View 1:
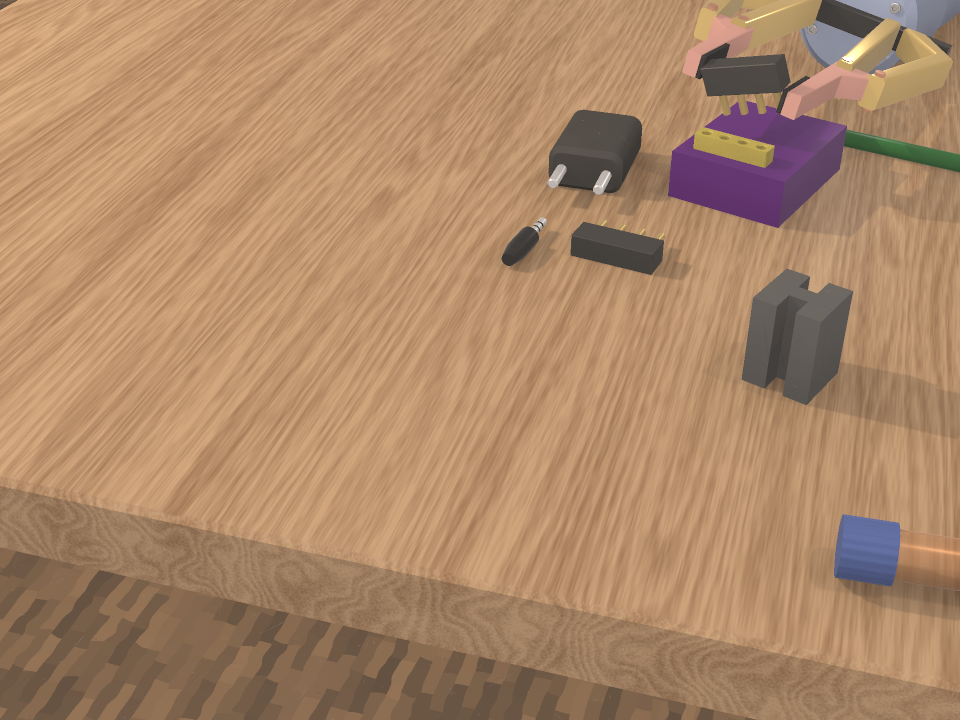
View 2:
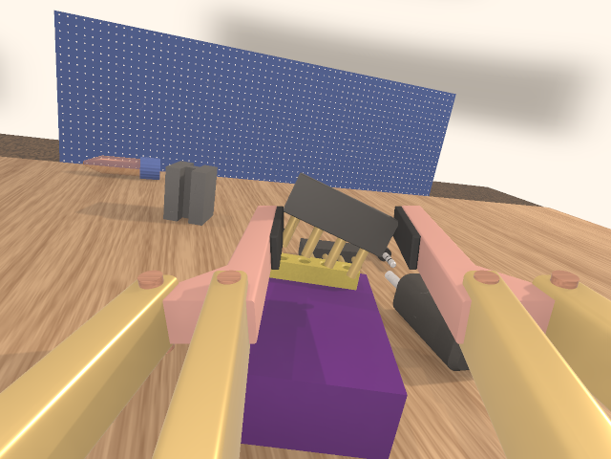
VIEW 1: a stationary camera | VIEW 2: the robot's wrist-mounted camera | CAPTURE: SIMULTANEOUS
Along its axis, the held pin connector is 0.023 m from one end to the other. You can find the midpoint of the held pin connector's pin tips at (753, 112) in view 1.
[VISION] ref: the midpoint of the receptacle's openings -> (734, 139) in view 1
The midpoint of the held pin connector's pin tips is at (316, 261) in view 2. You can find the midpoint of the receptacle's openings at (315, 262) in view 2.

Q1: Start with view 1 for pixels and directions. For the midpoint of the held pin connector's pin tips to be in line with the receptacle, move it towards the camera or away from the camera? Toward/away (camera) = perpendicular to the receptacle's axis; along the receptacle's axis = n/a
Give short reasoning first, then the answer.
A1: View 1: bottom at (753, 112), receptacle at (734, 139)
View 2: bottom at (316, 261), receptacle at (315, 262)
Let g be the gap along the axis, d the offset away from view 1's camera, and s the offset to the right in view 1
s ≈ 6.3 mm
In view 1 it looks 11.4 mm out along the axis: 0.91 g + 0.41 d = 11.4
In view 2 it looks 0.4 mm out along the axis: 0.92 g - 0.35 d - 0.18 s = 0.4
Solving: g = 6.6 mm, d = 13.1 mm
=> Towards
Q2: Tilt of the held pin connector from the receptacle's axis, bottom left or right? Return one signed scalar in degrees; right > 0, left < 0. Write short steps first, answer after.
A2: Bottom at (753, 112)
20 mm back along its center line: (743, 67)
If it were straight, that would be at (759, 65)
The difference has a component of 16.2 px left
At about 2.54 px/mm, that's 16.2 / 2.54 = 6.4 mm
Its back end leans asin(6.4 / 20) = 19° that way, so its bottom points right
=> 19
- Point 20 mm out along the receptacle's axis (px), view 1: (740, 92)
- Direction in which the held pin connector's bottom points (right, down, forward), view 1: [0.31, 0.81, 0.49]
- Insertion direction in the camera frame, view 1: [0.00, 0.83, 0.56]
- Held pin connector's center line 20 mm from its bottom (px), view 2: (345, 204)
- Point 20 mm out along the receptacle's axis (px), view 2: (325, 208)
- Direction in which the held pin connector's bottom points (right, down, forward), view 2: [-0.44, 0.89, 0.14]
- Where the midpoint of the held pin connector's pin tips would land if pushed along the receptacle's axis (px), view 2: (313, 280)
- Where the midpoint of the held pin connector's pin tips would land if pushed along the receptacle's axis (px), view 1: (751, 127)
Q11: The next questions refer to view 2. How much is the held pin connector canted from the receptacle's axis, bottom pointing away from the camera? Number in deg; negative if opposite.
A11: -10
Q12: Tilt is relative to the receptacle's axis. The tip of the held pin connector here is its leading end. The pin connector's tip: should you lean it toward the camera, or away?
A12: away
